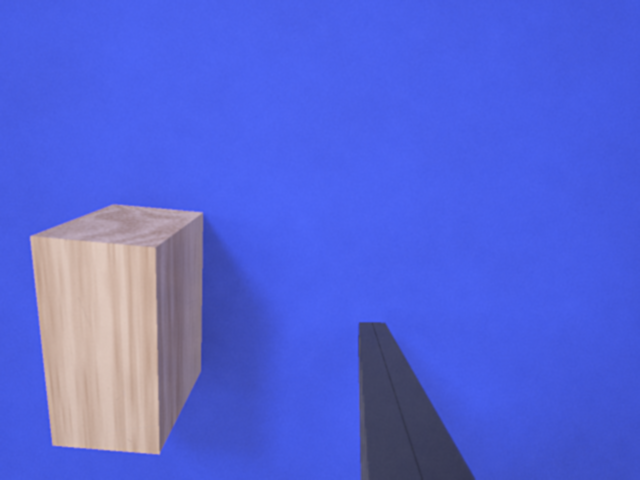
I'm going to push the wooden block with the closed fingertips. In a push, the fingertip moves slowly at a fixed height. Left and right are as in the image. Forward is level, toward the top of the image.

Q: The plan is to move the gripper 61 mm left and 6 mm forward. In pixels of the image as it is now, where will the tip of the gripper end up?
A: (166, 310)

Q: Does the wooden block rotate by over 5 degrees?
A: No.

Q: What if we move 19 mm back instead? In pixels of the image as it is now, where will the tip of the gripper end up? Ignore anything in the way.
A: (368, 384)

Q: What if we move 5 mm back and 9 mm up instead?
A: (373, 360)

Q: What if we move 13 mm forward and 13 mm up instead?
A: (377, 308)
